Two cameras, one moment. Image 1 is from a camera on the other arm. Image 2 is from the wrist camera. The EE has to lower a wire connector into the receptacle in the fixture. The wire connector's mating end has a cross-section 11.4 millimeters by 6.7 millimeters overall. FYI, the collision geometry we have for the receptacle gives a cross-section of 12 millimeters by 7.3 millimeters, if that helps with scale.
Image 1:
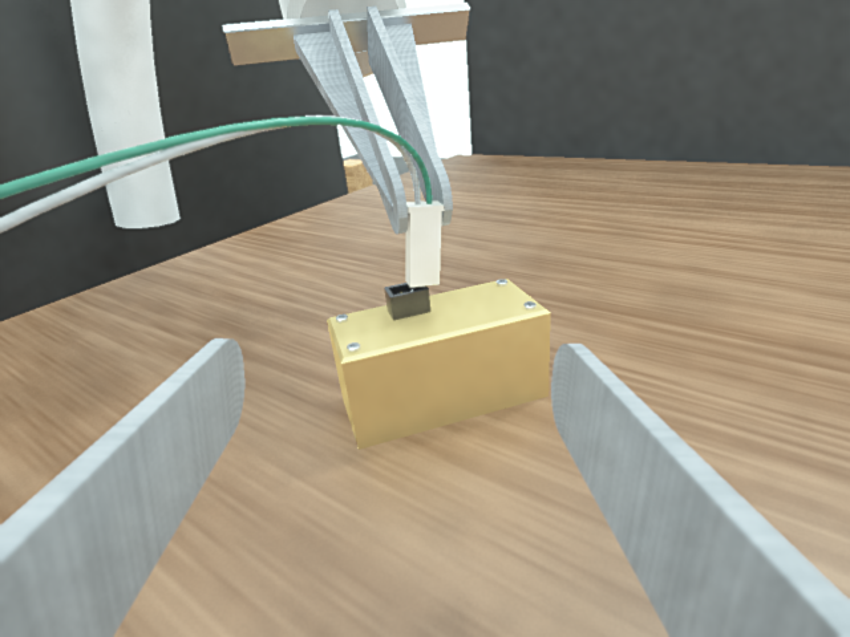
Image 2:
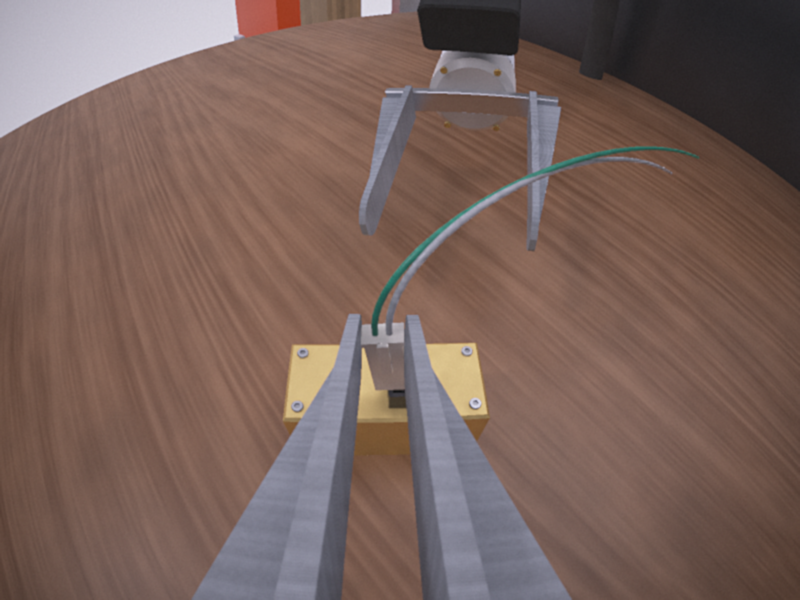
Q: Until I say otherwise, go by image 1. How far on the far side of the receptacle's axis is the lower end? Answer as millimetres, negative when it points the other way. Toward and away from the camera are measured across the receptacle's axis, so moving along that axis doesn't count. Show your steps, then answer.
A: Image 1: lower end at (422, 283), receptacle at (406, 288)
Image 2: lower end at (391, 381), receptacle at (409, 383)
Let g be the gap along the axis, d the offset away from image 1's camera, and s the offset to the right in image 1
s ≈ 6.3 mm
In image 1 it looks 1.1 mm out along the axis: 0.92 g + 0.4 d - 0.01 s = 1.1
In image 2 it looks -0.2 mm out along the axis: 0.49 g - 0.87 d + 0.07 s = -0.2
Solving: g = 0.8 mm, d = 1.2 mm
Final answer: 1.2
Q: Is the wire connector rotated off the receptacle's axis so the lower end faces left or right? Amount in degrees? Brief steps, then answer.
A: Lower end at (422, 283)
20 mm back along its center line: (423, 231)
If it were straight, that would be at (417, 232)
The difference has a component of 6.1 px right
At about 2.78 px/mm, that's 6.1 / 2.78 = 2.2 mm
Its top leans asin(2.2 / 20) = 6° that way, so its lower end points left
Final answer: left, 6°
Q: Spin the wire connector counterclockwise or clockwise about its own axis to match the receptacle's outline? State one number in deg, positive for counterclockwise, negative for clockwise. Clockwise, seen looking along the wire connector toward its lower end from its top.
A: 2
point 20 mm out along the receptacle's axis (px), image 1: (400, 237)
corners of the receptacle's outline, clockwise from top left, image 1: (388, 287), (418, 281), (424, 288), (393, 295)
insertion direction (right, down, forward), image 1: [0.10, 0.88, 0.46]
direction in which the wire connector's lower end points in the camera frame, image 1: [-0.01, 0.90, 0.43]
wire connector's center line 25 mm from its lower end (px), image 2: (384, 342)
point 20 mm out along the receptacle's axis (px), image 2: (412, 353)
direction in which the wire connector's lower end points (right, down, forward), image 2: [0.07, 0.64, 0.76]
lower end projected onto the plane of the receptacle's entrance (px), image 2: (391, 383)
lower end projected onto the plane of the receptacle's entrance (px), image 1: (422, 285)
